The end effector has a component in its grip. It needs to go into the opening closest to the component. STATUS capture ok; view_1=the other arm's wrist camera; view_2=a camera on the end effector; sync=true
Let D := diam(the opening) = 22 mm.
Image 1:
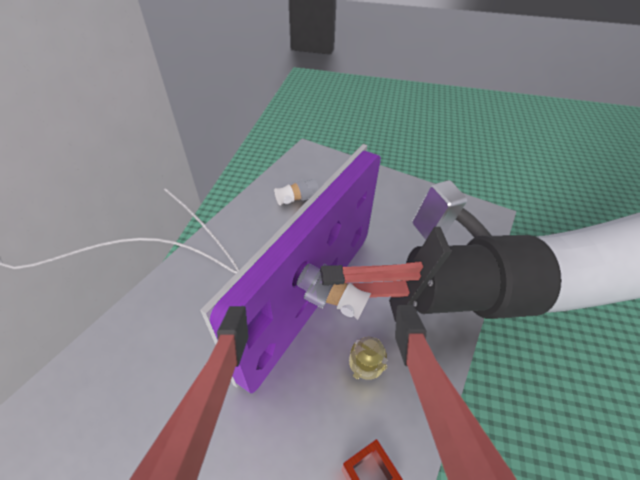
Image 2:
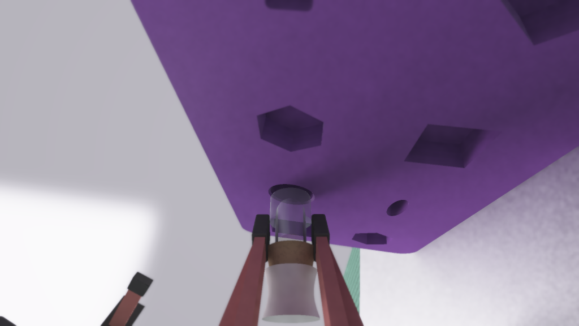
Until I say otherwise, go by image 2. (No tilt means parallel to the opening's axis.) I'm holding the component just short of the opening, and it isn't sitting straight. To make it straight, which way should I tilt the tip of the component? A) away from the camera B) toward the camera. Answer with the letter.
B
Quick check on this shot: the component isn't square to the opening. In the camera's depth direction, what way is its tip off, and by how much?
Away from the camera, 6°
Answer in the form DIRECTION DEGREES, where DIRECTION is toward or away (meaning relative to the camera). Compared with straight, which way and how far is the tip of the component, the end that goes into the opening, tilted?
away 6
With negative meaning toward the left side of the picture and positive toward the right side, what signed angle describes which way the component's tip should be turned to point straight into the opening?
+8°
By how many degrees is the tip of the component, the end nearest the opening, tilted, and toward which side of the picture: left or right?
8° to the left
